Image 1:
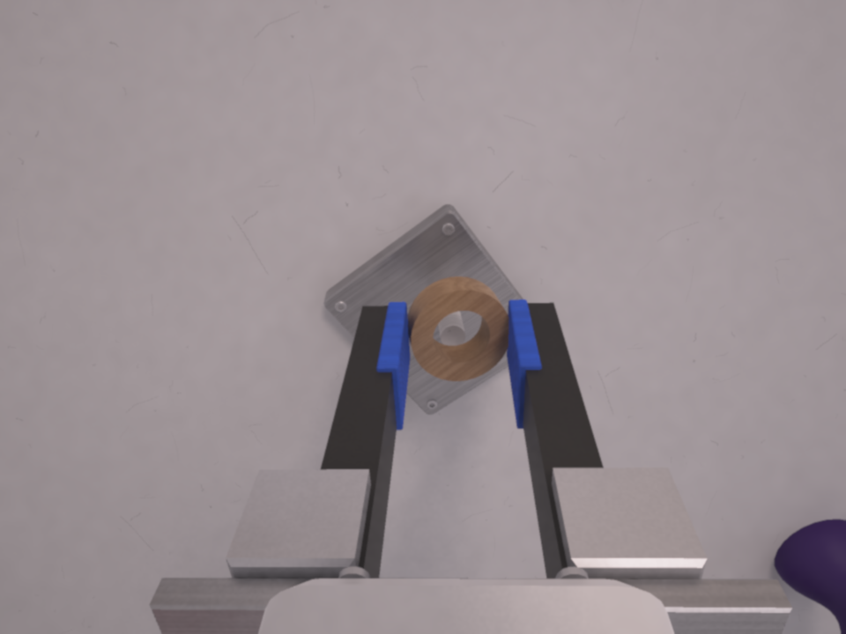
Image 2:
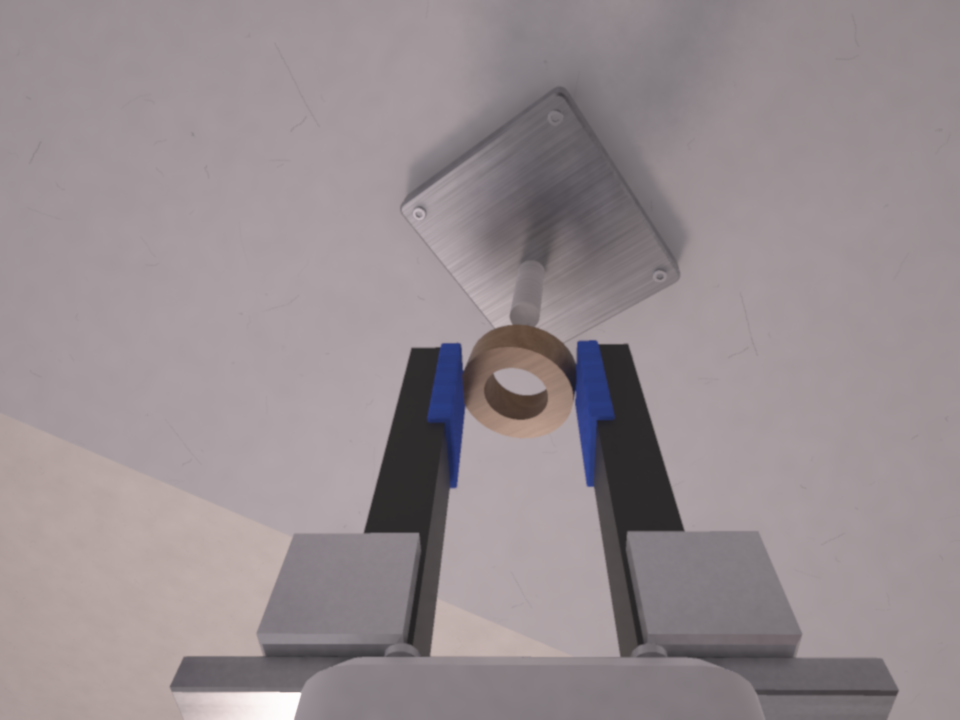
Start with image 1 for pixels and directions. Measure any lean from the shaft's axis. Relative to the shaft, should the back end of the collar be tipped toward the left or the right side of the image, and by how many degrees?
Toward the left side, 6 degrees
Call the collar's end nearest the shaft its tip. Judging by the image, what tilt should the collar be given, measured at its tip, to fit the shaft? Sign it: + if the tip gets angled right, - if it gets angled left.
6°
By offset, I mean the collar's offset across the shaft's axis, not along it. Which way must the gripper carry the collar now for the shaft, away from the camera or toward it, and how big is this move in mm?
Away from the camera, 11.5 mm.
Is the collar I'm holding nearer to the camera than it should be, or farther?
It's nearer than it should be.
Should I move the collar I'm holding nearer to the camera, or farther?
I should move it farther.
